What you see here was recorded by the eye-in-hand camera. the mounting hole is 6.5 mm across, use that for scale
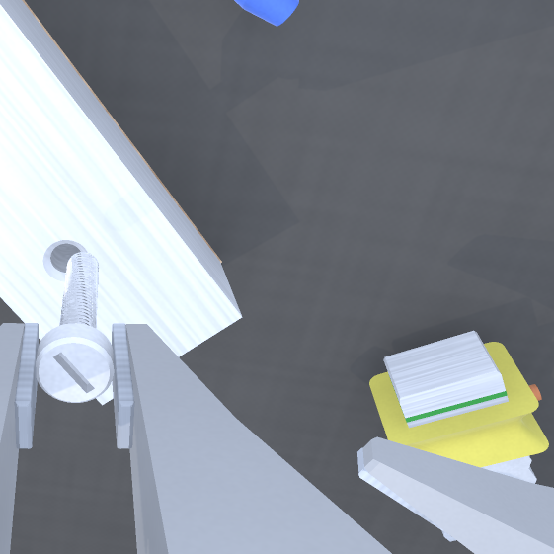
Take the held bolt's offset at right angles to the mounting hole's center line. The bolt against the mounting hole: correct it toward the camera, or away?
away

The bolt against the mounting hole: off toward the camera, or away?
toward the camera

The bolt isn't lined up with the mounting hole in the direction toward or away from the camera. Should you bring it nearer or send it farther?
Farther

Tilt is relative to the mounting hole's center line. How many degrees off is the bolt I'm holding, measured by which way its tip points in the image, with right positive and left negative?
2°

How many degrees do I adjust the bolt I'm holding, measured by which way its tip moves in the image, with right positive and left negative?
-2°

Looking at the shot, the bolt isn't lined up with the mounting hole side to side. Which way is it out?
Right

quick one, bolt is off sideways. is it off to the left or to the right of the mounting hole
to the right
